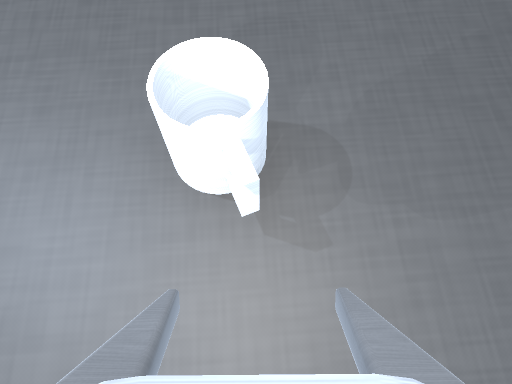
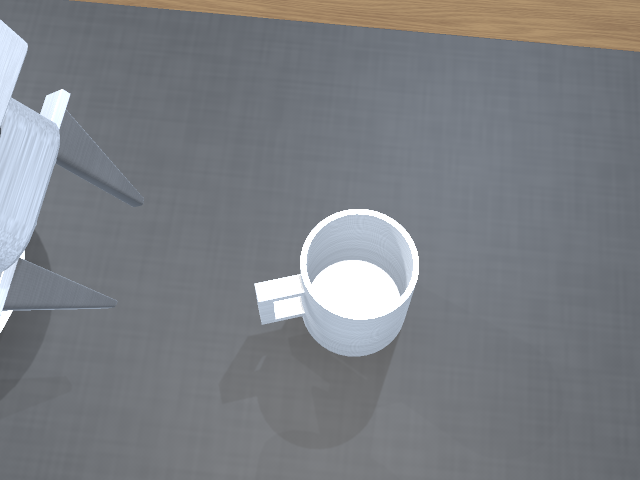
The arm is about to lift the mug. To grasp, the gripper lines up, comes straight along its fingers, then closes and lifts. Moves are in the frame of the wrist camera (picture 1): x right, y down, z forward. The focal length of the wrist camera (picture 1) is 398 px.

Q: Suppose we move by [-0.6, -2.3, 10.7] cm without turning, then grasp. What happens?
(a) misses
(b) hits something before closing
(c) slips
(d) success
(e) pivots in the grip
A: c

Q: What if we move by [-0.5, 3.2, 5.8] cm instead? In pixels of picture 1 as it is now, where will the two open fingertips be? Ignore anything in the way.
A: [192, 331] and [303, 330]

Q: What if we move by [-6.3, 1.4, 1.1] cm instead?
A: [25, 328] and [170, 327]
